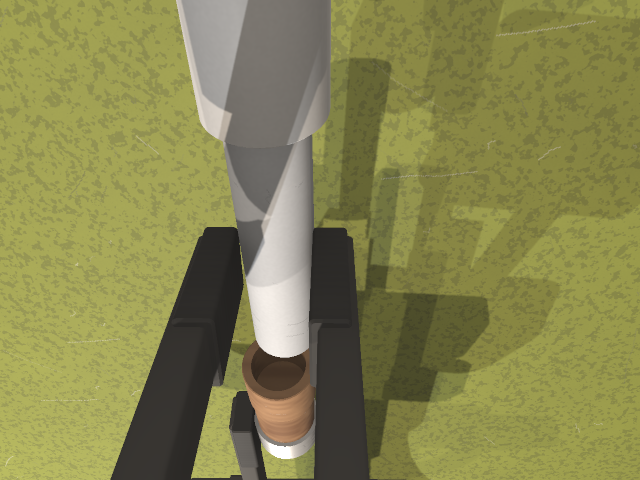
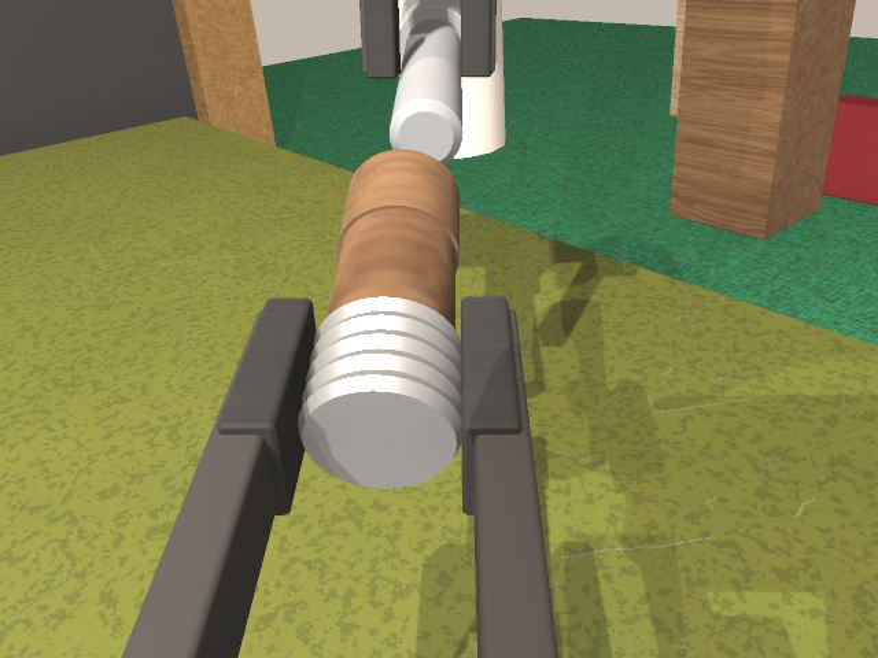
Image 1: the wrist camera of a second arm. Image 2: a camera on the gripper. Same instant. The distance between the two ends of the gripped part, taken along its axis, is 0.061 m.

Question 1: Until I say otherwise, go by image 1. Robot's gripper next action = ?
Swing the gripped part's tail end 7° nearer to the camera, pivoting on its leading end. Shift the gripped part 3.0 mm to the right and 4.1 mm nearer to the camera. Then guide it straight on.
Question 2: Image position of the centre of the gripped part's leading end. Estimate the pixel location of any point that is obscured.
[278, 364]
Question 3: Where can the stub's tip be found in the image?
[286, 334]
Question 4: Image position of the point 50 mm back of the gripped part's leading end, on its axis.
[287, 419]
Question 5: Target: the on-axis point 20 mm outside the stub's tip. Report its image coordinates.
[289, 373]
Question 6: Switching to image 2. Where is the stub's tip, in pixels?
[425, 138]
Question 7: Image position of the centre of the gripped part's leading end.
[404, 198]
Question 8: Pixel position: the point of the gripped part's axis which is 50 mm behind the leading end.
[385, 385]
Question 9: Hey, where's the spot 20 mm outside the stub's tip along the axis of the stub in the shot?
[422, 178]
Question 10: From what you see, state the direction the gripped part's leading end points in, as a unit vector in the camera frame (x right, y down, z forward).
[0.02, -0.68, 0.73]
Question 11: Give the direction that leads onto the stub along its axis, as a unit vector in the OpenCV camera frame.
[0.02, -0.59, 0.81]
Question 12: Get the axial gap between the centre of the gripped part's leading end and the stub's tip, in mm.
21.2 mm
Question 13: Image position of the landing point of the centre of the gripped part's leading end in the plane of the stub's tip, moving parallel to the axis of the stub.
[409, 154]
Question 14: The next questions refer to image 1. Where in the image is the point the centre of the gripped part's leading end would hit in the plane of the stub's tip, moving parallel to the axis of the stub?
[273, 323]
